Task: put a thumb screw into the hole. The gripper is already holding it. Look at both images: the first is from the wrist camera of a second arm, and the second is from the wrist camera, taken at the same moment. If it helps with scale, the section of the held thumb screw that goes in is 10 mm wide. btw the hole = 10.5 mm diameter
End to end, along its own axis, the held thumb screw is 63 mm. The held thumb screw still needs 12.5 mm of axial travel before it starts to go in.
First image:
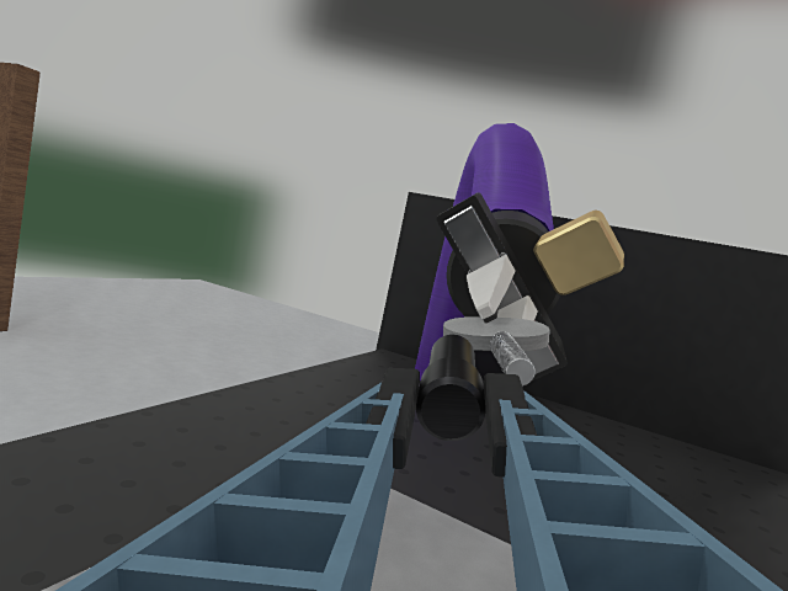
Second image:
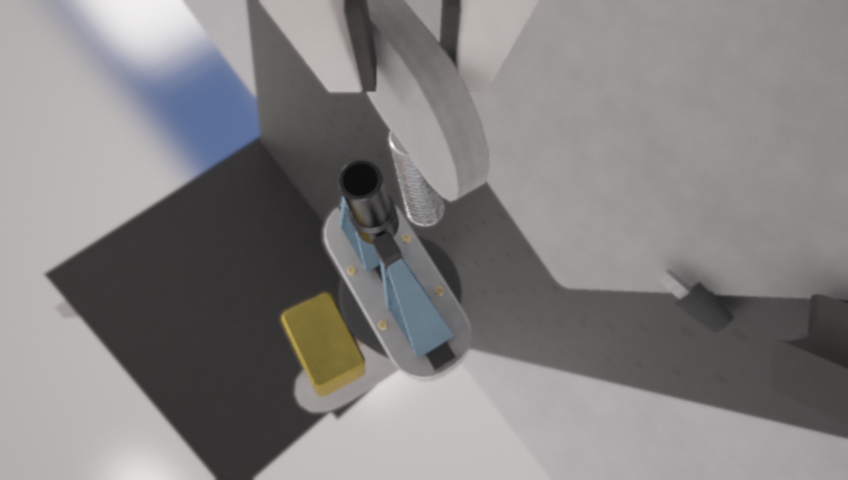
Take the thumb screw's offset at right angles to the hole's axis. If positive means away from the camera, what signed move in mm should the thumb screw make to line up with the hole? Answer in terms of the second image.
+18.8 mm

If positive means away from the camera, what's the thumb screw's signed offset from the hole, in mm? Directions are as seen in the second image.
-18.8 mm

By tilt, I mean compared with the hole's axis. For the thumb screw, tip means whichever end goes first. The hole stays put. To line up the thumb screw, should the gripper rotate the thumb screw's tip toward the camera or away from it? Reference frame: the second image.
Rotate the tip 6° away from the camera.

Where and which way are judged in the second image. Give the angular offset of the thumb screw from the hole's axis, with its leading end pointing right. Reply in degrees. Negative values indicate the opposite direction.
+1
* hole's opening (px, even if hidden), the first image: [452, 354]
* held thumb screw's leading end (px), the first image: [520, 372]
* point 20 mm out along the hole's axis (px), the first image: [453, 335]
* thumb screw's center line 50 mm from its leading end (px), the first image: [494, 331]
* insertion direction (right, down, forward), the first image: [-0.12, 0.22, -0.97]
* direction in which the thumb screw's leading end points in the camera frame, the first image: [-0.02, 0.20, -0.98]
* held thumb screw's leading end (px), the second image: [425, 209]
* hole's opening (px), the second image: [360, 179]
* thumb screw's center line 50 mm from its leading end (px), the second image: [403, 77]
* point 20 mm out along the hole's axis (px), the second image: [347, 147]
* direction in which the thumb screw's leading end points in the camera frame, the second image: [0.08, 0.39, 0.92]
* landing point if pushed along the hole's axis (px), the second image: [427, 225]
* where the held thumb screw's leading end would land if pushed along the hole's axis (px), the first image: [525, 387]

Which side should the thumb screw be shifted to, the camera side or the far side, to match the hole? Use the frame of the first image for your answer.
The camera side, 13.4 mm.
